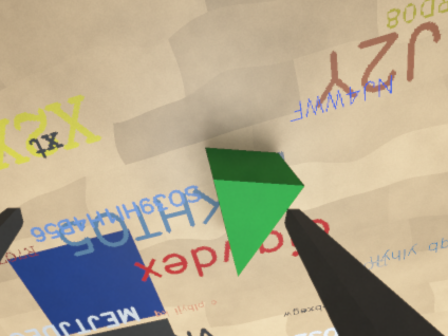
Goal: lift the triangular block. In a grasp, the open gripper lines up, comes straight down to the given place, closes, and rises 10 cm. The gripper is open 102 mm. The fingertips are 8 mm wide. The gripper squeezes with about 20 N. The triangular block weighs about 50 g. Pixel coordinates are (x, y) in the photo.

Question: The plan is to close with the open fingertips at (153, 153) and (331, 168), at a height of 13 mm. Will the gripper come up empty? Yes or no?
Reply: No
